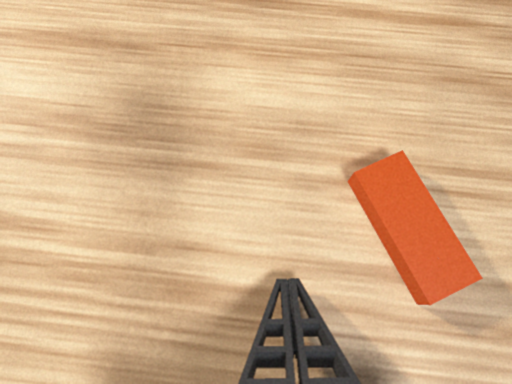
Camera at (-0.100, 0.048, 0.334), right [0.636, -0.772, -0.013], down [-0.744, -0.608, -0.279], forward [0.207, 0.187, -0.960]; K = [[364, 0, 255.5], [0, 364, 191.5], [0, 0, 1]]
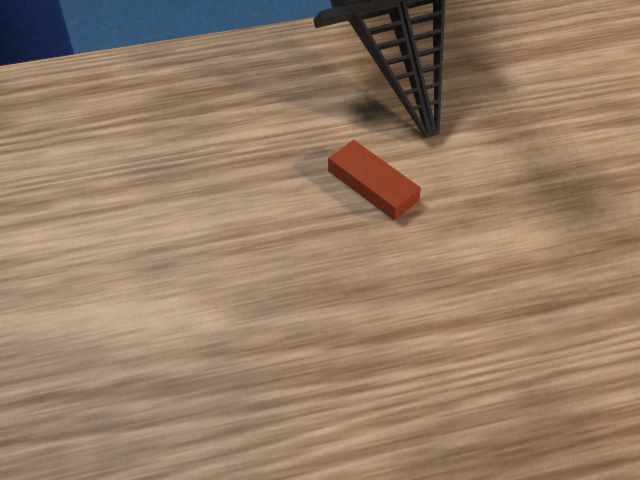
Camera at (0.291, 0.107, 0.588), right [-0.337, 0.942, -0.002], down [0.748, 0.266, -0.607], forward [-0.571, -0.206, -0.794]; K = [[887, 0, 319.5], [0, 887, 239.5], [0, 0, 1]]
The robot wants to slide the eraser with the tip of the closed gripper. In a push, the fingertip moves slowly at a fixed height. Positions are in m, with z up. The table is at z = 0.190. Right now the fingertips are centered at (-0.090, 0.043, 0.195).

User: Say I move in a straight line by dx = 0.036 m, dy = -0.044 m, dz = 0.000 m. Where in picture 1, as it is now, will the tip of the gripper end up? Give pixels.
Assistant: (441, 281)

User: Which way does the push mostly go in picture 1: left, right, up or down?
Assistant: right

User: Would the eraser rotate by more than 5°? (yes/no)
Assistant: yes

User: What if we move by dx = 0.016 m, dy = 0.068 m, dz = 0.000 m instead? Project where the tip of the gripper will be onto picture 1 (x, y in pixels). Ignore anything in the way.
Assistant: (183, 144)
